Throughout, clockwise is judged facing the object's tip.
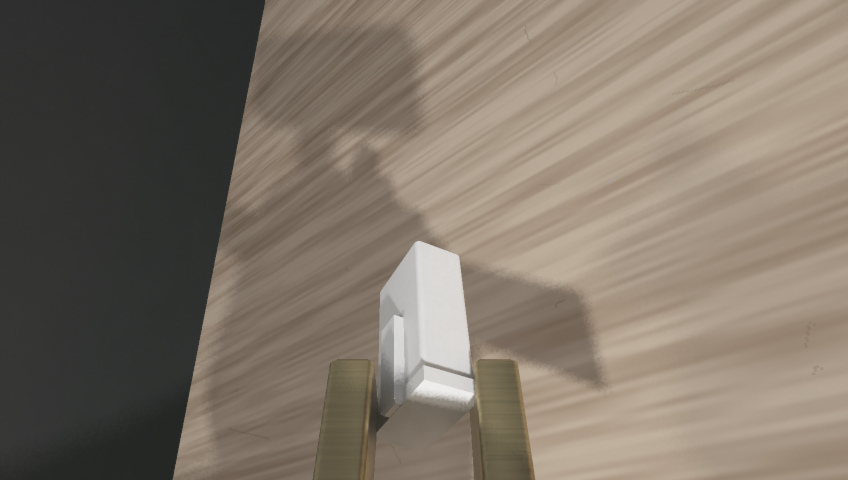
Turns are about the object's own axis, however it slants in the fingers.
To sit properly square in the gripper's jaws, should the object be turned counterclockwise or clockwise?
Clockwise
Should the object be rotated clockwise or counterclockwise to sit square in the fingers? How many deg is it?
Clockwise, 28°
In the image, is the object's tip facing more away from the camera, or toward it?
Away
